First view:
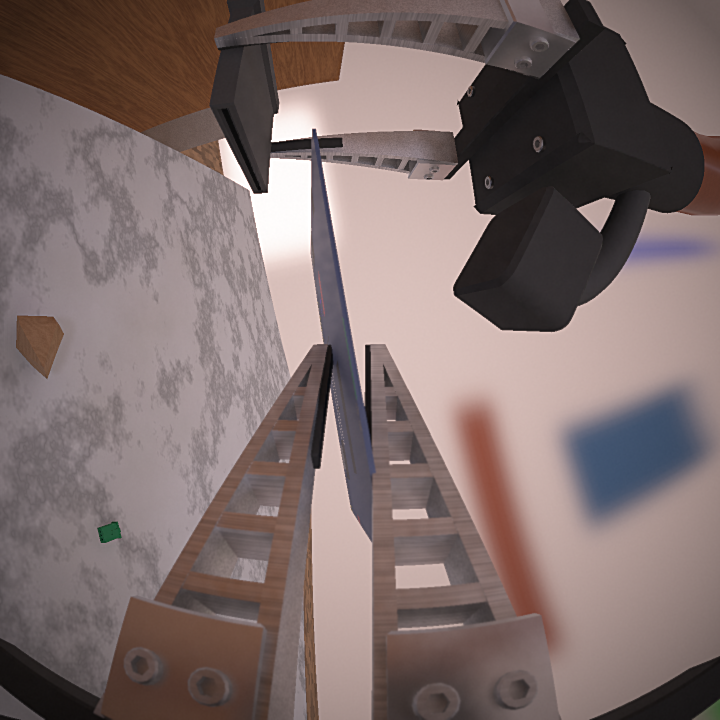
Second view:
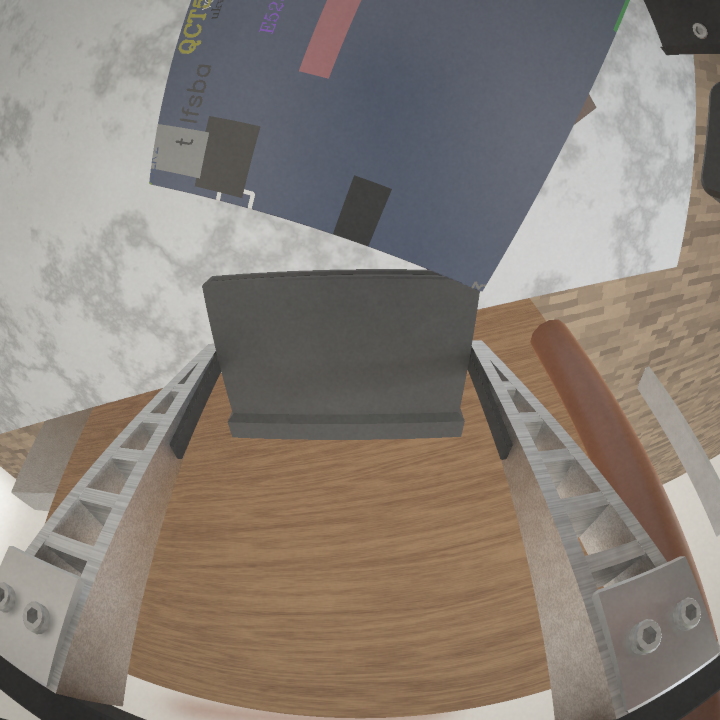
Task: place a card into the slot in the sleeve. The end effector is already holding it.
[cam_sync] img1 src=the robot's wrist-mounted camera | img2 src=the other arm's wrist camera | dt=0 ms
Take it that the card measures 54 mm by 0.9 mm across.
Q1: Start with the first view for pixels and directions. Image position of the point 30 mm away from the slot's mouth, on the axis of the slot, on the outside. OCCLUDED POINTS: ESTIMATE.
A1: x=239, y=258
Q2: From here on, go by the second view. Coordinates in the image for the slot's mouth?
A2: x=338, y=272
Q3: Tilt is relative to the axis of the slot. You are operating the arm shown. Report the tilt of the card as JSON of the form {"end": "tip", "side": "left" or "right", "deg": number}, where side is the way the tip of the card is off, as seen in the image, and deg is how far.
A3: {"end": "tip", "side": "left", "deg": 20}
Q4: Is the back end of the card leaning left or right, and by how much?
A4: Right, 20°
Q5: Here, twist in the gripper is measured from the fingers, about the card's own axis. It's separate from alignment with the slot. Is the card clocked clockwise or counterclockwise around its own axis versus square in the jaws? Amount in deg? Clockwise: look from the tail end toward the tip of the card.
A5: Clockwise, 8°
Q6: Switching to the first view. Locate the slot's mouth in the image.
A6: x=245, y=160
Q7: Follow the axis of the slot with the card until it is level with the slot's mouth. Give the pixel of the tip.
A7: x=313, y=160
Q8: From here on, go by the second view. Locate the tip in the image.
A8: x=313, y=227
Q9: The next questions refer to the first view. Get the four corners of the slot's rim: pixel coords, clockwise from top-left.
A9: x=221, y=112, x=227, y=111, x=261, y=191, x=257, y=191
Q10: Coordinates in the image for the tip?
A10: x=312, y=201
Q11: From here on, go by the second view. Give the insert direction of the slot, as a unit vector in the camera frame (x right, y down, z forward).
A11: [0.01, 0.85, 0.53]
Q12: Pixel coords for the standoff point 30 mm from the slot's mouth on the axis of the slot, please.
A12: x=334, y=124
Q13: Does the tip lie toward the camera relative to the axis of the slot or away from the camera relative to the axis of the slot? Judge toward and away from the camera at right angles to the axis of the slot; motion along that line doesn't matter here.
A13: Toward
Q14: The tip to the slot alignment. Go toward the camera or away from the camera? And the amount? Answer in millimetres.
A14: Away, 19.4 mm
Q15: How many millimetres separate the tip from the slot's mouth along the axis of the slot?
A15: 13.4 mm
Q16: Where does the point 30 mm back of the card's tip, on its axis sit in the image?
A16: x=389, y=26
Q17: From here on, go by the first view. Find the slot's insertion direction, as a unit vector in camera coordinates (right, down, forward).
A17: [-0.01, -0.99, -0.10]
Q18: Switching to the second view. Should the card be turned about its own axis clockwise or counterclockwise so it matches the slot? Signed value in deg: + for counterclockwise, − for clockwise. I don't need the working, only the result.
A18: 2
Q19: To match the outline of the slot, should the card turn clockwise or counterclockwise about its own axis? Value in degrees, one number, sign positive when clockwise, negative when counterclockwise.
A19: -2
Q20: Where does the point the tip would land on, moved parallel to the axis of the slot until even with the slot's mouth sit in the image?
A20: x=318, y=312
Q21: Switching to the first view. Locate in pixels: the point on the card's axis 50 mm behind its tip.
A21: x=338, y=373
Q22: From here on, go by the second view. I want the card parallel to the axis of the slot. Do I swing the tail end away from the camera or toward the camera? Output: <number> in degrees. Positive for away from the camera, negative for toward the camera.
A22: 10
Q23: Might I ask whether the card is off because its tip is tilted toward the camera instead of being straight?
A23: No
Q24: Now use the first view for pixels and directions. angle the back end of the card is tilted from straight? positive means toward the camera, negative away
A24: +21°
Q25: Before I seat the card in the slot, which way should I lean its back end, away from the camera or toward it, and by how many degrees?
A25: Away from the camera, by 21 degrees.
